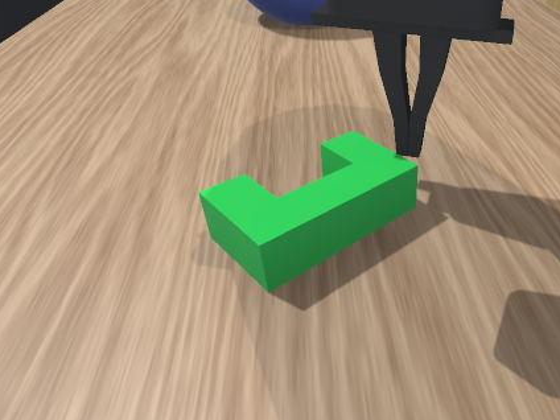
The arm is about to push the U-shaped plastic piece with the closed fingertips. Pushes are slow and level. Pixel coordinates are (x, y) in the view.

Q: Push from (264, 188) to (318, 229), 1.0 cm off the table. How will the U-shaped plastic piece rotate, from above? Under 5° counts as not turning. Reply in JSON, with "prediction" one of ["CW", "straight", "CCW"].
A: {"prediction": "CCW"}
